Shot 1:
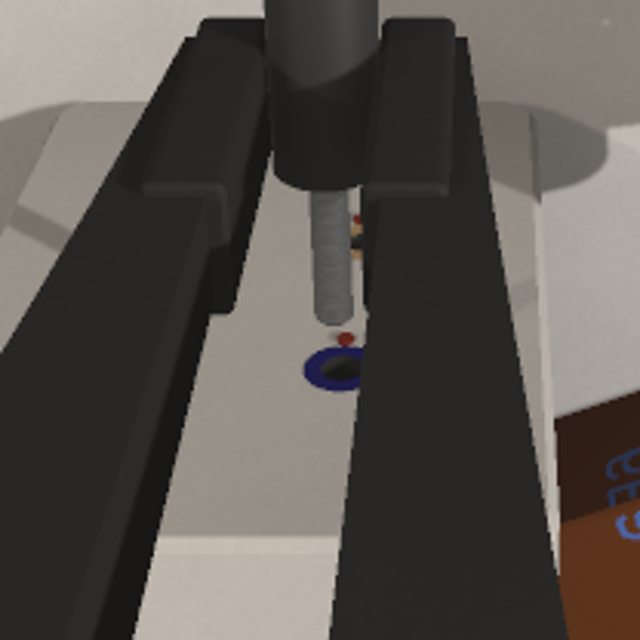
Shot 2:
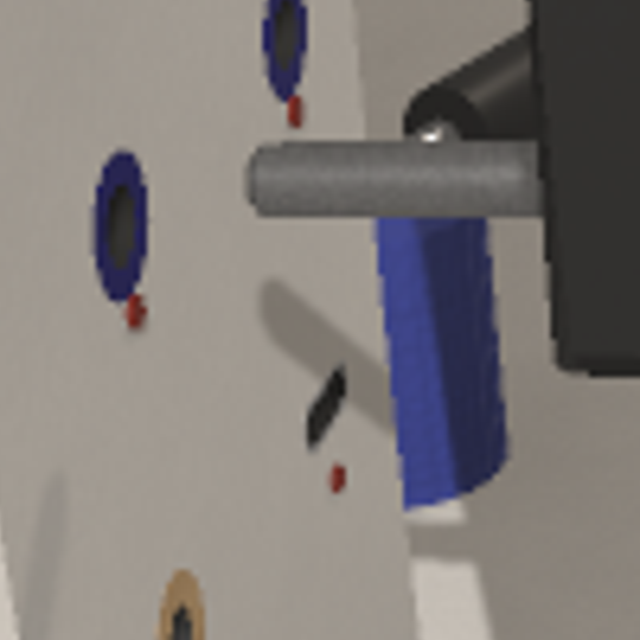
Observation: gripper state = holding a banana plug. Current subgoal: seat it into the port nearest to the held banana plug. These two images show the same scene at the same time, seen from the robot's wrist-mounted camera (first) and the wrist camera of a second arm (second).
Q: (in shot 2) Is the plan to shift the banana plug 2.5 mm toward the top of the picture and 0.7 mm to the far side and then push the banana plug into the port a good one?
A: No. That move goes the wrong way. Shift the banana plug 2.5 mm toward the bottom of the picture and 0.7 mm to the far side. Then guide it straight in.
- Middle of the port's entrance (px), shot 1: (342, 368)
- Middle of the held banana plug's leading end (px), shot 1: (334, 318)
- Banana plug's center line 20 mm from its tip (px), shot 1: (327, 147)
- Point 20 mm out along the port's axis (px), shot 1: (335, 203)
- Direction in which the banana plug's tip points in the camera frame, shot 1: [0.00, 0.92, 0.40]
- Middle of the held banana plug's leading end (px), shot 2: (253, 180)
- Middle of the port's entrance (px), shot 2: (120, 226)
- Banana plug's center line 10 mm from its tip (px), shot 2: (433, 180)
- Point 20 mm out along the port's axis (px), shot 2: (474, 228)
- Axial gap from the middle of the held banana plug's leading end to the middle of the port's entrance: 7.8 mm
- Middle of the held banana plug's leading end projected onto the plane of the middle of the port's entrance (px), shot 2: (117, 180)
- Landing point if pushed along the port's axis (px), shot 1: (337, 382)
